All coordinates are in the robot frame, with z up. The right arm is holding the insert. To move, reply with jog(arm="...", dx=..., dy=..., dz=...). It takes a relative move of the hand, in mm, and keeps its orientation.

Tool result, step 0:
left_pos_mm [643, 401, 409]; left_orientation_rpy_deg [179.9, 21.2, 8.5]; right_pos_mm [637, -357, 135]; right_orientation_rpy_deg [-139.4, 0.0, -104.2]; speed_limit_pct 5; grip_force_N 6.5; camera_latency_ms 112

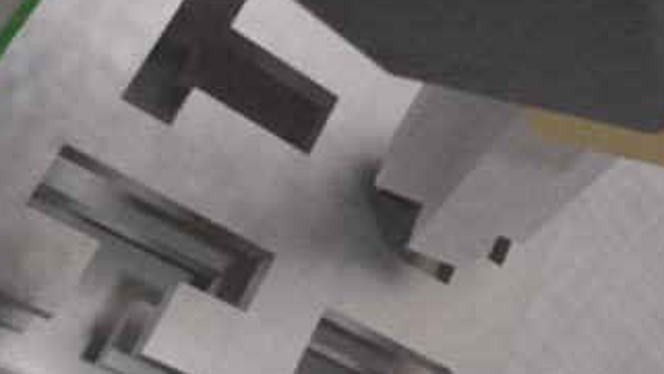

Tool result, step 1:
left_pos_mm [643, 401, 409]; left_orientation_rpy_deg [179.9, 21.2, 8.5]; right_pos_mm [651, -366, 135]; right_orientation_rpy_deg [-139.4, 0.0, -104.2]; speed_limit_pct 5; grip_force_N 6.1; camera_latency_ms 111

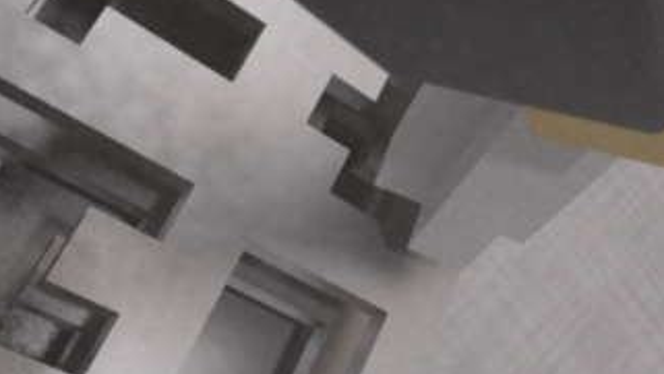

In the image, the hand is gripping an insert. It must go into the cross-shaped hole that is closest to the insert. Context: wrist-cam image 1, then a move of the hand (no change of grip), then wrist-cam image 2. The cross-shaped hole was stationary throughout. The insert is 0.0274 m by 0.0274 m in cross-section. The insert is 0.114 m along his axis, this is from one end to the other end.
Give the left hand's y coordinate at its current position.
401
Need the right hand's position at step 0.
[637, -357, 135]
